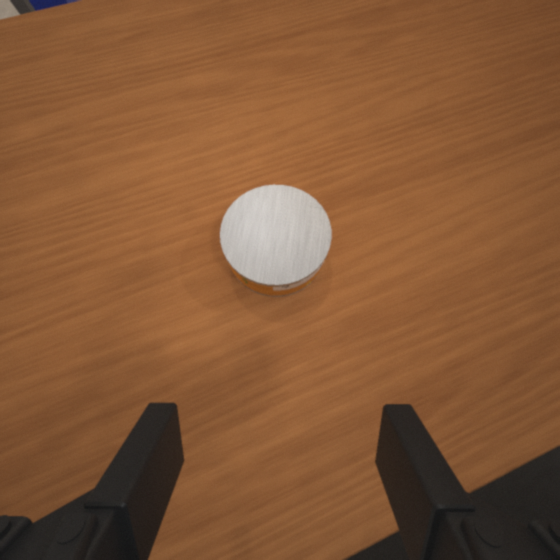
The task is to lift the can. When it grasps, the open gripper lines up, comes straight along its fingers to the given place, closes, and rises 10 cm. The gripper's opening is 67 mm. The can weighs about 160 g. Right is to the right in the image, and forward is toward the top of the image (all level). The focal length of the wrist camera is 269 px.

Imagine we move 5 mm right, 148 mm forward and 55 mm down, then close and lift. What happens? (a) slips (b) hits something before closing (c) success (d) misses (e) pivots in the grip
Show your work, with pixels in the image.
Open fingertips: (238, 178) and (334, 178)
Their height above the table: 61 mm
Way in: clear.
Between the pads: nothing. They close 23 mm short of it.
Answer: d

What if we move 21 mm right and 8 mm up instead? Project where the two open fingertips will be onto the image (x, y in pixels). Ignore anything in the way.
(239, 439) and (454, 440)

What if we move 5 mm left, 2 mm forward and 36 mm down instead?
(198, 410) and (341, 411)

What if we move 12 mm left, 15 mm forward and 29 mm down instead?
(180, 380) and (325, 381)

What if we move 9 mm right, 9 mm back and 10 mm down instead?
(213, 455) and (397, 456)

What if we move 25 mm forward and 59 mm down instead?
(222, 361) and (337, 361)

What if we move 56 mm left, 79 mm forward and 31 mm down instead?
(114, 255) and (237, 256)

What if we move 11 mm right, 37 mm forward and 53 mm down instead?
(240, 339) and (357, 339)

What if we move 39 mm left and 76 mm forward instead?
(109, 232) and (266, 233)
